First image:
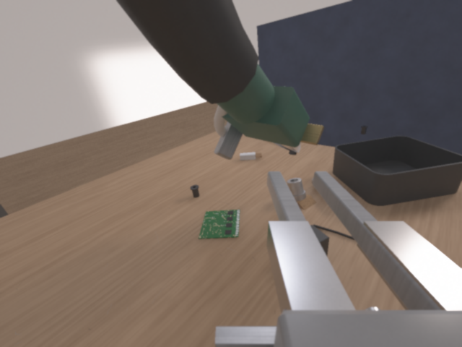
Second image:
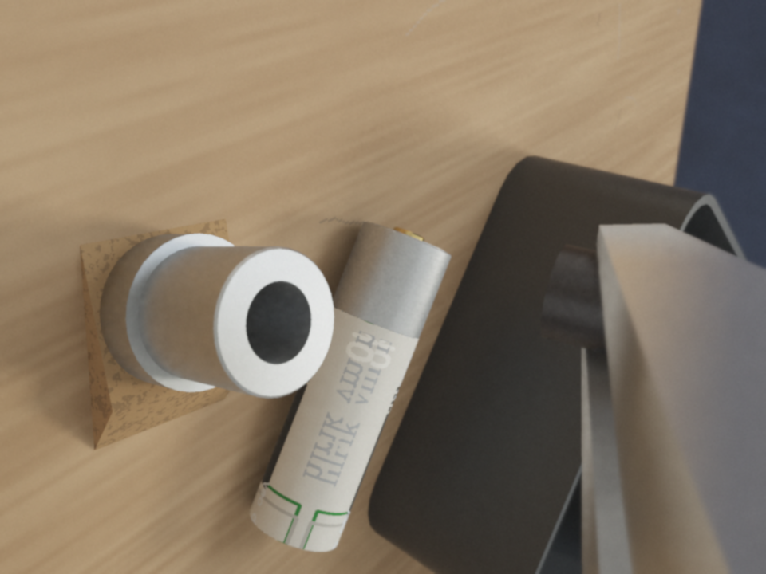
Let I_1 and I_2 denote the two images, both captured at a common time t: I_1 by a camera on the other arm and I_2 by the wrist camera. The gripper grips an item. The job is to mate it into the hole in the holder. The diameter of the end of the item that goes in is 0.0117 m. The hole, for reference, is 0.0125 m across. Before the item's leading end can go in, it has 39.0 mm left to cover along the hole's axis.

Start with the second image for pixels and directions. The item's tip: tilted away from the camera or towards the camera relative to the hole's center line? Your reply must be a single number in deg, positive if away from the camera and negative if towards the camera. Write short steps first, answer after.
If it were straight, the item would be seen about 61° from end-on
It's seen about 80° from end-on
Its back end leans 80 - 61 = 19° away from the camera, so its tip points towards the camera
Final answer: -19
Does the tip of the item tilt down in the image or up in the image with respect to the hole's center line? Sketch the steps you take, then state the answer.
Tip at (555, 291)
10 mm back along its center line: (640, 311)
If it were straight, that would be at (635, 295)
The difference has a component of 14.9 px down in the image
At about 8.72 px/mm, that's 14.9 / 8.72 = 1.7 mm
Its back end leans asin(1.7 / 10) = 10° that way, so its tip points up in the image
Final answer: Up
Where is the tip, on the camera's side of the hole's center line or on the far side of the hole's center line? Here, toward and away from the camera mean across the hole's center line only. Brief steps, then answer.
The second image: tip at (555, 291), hole at (280, 322)
The first image: tip at (292, 154), hole at (294, 180)
Let g be the gap along the axis, d the offset away from the second image's camera, and s the offset downward in the second image
s ≈ -7.3 mm
In the second image it looks 32.6 mm out along the axis: 0.64 g + 0.77 d + 0.04 s = 32.6
In the first image it looks 40.5 mm out along the axis: 0.94 g + 0.15 d - 0.29 s = 40.5
Solving: g = 39.2 mm, d = 10.1 mm
Final answer: Far side
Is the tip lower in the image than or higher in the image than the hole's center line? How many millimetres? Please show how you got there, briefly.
Tip at (555, 291), hole at (280, 322)
Gap along the axis ≈ 39.0 mm
Pushed straight in, it lands at (335, 279)
Its miss has a component of 47.6 px up in the image
Scale that way ≈ 6.51 px/mm
Offset = 47.6 / 6.51 = 7.3 mm
Final answer: Higher, 7.3 mm
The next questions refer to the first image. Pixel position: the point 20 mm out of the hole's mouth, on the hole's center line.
(291, 168)
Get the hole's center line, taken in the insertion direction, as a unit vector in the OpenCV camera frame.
[0.27, 0.93, 0.23]
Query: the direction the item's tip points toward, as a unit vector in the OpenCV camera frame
[-0.09, 0.94, 0.32]
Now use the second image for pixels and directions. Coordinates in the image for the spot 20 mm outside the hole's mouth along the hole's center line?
(378, 334)
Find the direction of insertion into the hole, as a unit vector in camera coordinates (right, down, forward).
[-0.73, -0.04, 0.68]
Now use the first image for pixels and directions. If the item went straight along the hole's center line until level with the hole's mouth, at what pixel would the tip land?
(297, 177)
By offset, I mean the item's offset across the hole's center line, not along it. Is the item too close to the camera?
No.
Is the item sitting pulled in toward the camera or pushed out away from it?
Pushed out away from the camera, 11.4 mm.
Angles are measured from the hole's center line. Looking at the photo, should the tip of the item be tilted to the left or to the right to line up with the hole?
To the right.
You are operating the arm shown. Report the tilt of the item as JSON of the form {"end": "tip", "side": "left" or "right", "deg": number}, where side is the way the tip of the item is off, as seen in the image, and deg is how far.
{"end": "tip", "side": "left", "deg": 21}
